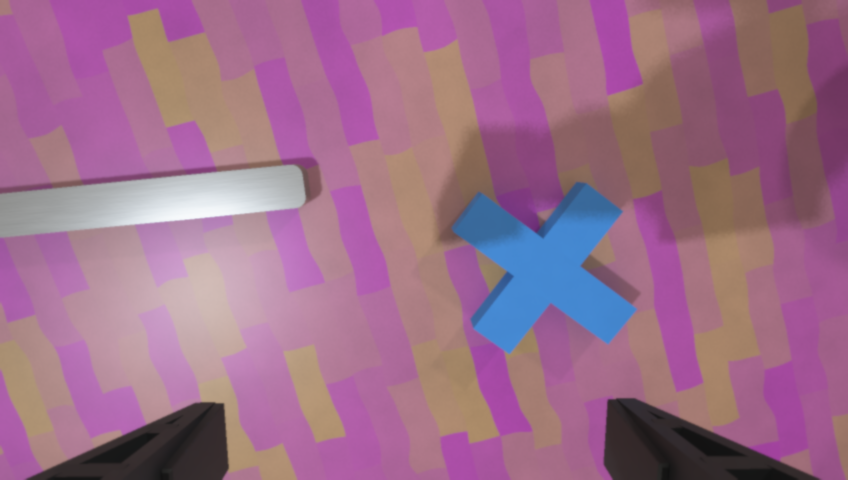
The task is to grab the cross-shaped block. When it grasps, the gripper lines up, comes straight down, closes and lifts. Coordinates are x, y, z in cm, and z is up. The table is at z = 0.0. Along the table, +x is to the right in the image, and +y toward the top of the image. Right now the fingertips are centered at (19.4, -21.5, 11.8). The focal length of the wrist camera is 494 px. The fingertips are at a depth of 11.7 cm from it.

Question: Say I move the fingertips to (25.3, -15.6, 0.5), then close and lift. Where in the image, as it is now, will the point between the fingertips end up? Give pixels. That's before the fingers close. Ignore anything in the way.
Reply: (550, 169)

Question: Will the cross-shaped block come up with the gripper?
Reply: No

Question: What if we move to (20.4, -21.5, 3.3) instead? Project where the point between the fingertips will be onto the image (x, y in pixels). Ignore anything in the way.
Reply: (443, 318)
